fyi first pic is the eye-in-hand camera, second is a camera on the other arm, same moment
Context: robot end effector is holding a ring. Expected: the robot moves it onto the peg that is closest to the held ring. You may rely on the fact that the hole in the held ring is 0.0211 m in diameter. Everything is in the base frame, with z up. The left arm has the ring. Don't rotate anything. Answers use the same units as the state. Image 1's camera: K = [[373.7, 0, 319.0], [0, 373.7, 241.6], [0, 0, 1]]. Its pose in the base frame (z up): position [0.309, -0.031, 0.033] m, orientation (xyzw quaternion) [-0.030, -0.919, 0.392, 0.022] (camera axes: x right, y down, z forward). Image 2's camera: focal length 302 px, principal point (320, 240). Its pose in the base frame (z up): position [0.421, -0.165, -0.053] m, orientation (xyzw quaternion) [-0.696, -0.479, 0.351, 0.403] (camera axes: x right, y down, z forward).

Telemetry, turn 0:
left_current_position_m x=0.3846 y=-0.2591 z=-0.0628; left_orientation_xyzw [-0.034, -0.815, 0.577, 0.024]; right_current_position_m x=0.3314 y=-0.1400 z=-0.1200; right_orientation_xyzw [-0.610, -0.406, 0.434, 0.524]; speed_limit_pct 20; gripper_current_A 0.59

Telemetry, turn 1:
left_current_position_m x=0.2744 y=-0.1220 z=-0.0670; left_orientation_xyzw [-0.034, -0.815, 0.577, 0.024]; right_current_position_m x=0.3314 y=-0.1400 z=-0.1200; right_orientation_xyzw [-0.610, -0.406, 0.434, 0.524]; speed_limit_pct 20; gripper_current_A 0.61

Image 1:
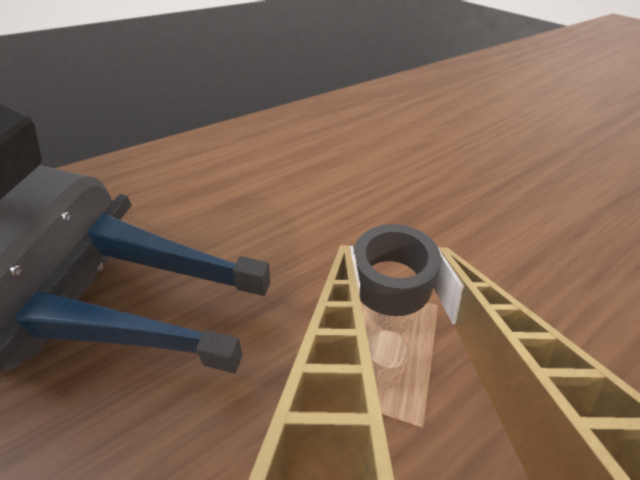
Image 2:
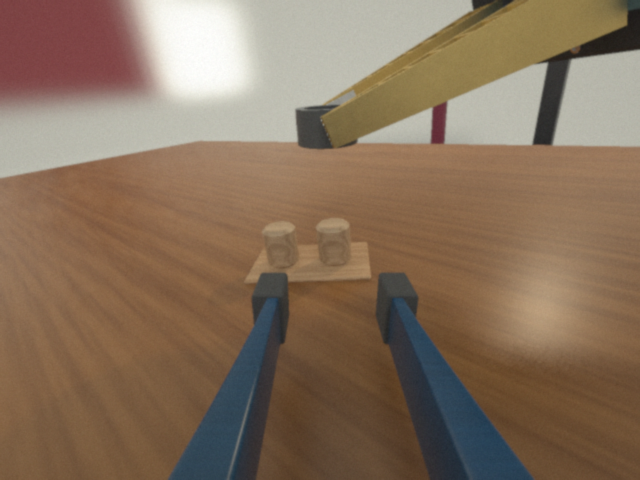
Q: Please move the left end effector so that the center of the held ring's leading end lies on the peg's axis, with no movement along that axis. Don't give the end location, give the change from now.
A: x=-0.0055 y=0.0003 z=0.0000
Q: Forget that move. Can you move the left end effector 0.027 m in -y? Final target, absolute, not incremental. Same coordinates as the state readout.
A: x=0.2744 y=-0.1490 z=-0.0670
